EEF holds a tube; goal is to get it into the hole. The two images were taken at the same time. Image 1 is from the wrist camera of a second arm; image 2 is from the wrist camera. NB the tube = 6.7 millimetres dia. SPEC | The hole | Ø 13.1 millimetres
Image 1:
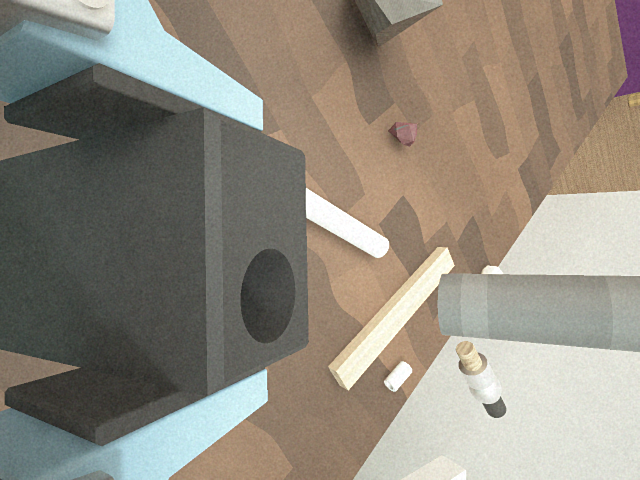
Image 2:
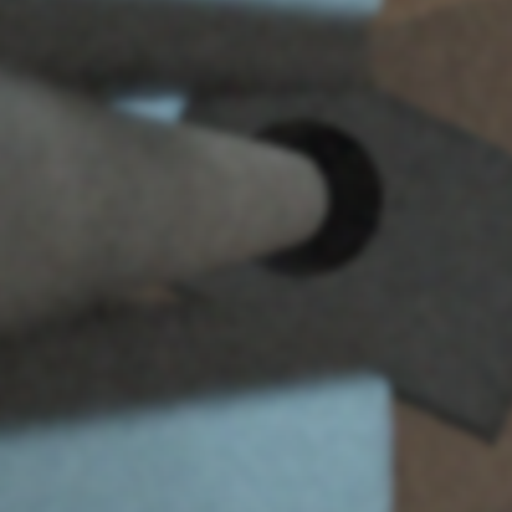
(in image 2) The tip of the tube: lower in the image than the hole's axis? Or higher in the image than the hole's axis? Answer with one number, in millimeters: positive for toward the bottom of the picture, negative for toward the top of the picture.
0.0
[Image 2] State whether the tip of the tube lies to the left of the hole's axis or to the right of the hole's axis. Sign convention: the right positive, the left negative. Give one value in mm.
0.0
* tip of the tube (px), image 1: (443, 303)
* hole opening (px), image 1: (271, 295)
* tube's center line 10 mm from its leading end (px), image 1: (549, 309)
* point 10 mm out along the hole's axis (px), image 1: (335, 298)
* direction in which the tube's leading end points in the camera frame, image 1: [-0.89, 0.03, 0.46]
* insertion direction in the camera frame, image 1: [-0.89, 0.03, 0.46]
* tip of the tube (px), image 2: (276, 198)
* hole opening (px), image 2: (302, 198)
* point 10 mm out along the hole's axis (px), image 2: (292, 198)
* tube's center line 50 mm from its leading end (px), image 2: (168, 200)
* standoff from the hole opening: 23.1 mm
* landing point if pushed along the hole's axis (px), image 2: (302, 198)
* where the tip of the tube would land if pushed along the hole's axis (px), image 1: (271, 295)
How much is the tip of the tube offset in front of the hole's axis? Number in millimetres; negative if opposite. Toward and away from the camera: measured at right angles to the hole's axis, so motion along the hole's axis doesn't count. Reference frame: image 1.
0.0
